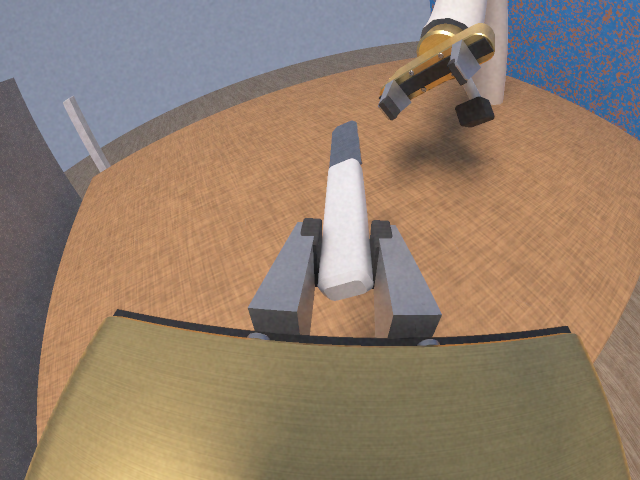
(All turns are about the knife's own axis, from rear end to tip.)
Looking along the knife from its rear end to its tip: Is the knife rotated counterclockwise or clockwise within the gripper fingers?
Counterclockwise
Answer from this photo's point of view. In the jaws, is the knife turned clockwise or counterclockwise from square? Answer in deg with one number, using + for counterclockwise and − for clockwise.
26
